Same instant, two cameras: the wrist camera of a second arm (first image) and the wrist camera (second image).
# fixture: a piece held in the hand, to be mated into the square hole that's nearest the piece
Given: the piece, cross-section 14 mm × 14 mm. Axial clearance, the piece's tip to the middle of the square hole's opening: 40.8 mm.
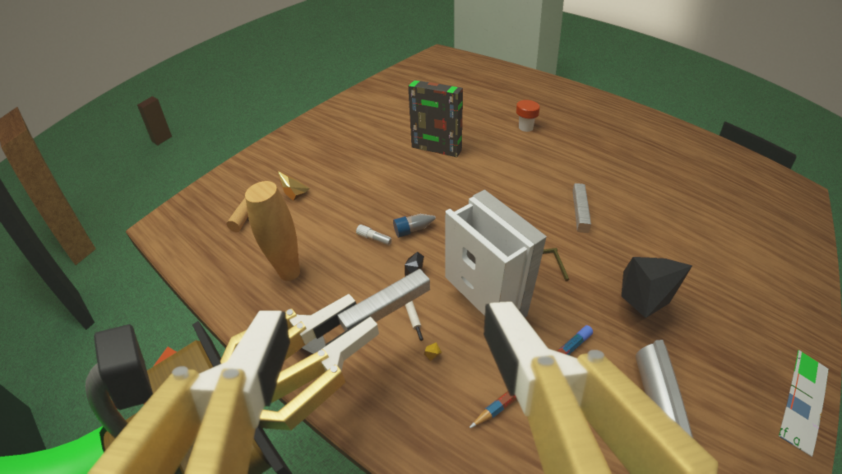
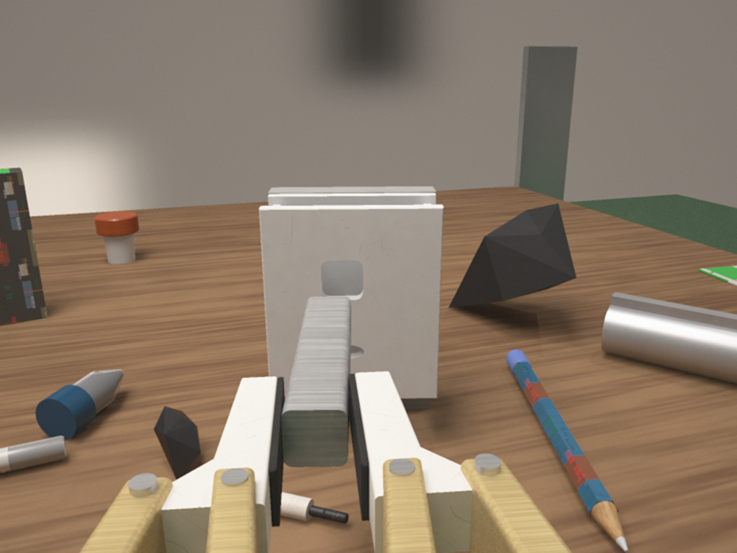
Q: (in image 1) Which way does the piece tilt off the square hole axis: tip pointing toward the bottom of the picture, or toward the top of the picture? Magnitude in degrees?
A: 0°
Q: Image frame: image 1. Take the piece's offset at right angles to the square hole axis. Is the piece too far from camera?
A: Yes
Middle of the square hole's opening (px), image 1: (468, 258)
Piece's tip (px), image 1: (424, 279)
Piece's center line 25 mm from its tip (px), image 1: (396, 295)
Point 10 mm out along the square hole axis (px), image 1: (459, 264)
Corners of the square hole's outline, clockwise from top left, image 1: (462, 245), (476, 257), (474, 271), (462, 259)
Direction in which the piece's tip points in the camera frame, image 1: [0.81, -0.44, 0.40]
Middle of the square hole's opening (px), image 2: (342, 280)
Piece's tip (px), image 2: (329, 317)
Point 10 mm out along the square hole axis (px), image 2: (341, 288)
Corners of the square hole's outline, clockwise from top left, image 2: (320, 260), (362, 260), (363, 299), (322, 300)
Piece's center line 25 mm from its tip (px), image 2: (325, 349)
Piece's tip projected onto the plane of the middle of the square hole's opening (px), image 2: (334, 277)
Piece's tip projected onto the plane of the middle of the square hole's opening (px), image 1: (466, 255)
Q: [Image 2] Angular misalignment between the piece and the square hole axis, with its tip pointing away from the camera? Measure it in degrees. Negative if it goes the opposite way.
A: 0
